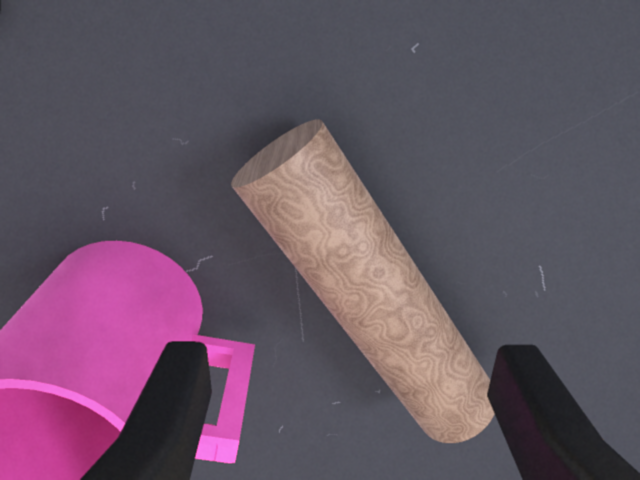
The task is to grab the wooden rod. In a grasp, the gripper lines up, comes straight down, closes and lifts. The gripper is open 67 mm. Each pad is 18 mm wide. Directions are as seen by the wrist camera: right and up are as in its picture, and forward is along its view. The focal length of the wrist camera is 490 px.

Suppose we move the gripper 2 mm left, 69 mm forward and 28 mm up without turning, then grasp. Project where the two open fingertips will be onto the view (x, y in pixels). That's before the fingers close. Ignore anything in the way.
[246, 248] and [424, 250]

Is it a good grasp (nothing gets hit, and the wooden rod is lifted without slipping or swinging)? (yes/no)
no

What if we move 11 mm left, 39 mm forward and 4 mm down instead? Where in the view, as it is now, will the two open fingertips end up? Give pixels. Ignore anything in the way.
[200, 349] and [413, 351]

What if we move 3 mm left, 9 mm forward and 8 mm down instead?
[205, 394] and [468, 396]

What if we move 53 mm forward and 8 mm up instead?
[244, 307] and [438, 309]

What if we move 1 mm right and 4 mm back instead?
[211, 375] and [503, 378]

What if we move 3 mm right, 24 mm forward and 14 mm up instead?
[238, 300] and [472, 303]

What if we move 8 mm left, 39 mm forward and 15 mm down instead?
[213, 385] and [424, 386]
